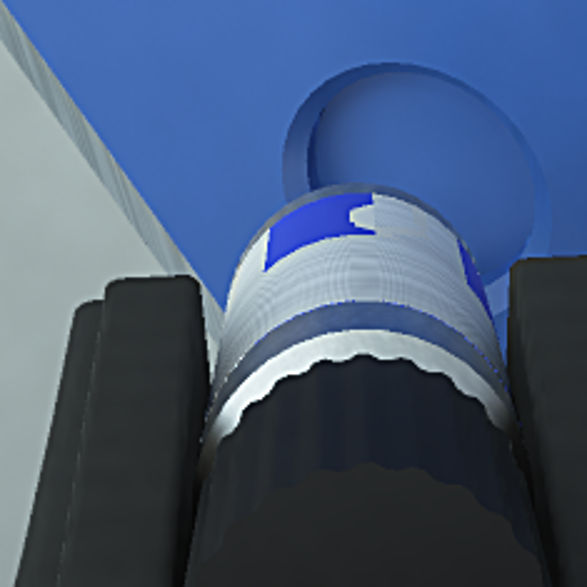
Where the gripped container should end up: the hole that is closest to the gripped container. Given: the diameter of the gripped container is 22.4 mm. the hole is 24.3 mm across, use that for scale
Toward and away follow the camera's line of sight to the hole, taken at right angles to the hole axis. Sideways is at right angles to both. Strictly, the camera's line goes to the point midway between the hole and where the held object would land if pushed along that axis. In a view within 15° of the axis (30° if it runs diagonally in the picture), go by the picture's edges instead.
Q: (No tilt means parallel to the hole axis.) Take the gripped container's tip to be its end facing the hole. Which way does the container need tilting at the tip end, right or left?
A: Right
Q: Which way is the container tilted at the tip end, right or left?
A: Left
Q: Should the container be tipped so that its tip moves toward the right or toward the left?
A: Its tip should move toward the right.
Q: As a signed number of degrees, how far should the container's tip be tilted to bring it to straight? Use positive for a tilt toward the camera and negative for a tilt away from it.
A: +21°
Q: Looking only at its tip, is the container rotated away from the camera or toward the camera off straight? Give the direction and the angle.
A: Away from the camera, 21°
